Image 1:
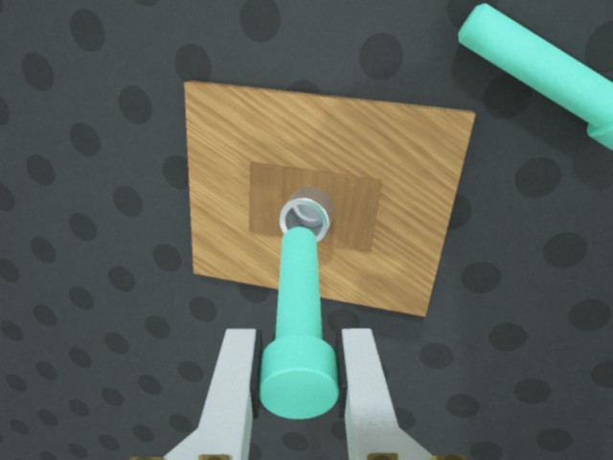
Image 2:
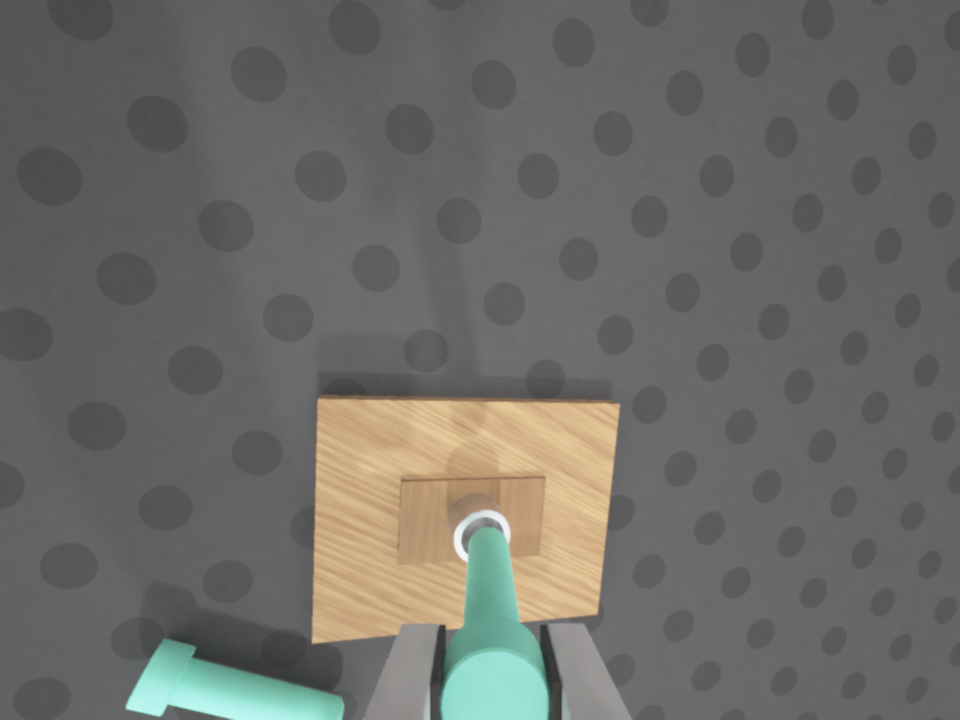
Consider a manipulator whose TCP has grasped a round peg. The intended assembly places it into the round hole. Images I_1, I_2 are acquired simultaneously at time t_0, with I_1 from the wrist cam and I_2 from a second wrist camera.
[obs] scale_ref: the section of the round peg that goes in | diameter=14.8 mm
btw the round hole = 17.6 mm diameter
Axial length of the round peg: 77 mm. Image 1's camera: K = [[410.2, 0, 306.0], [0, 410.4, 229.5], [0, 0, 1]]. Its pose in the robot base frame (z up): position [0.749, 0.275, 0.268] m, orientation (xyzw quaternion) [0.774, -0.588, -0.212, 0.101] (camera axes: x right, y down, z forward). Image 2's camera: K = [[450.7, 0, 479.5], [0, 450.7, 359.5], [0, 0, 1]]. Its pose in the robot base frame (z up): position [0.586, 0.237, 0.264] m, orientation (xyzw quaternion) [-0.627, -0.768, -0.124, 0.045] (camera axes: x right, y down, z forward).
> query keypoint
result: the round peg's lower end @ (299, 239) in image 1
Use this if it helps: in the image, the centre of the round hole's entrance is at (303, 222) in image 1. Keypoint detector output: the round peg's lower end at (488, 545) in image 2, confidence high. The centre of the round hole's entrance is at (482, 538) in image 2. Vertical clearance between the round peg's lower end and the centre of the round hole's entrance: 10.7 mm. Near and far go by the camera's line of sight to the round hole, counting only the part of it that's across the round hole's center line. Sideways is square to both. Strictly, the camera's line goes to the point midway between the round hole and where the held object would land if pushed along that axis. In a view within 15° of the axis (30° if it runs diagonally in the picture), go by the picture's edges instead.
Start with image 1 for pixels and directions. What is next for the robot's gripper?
Tilt the round peg's back end 15° left, pivoting on its tip. Move the round peg 1.8 mm left and 2.7 mm toward the camera. Then slide it straight in.
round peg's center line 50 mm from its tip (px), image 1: (299, 323)
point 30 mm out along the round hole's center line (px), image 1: (286, 252)
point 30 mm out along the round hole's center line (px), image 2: (503, 585)
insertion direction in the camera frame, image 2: [-0.22, -0.13, 0.97]
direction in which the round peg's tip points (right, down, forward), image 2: [0.00, 0.00, 1.00]
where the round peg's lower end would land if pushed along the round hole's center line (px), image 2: (481, 530)
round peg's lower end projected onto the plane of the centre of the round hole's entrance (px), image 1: (304, 229)
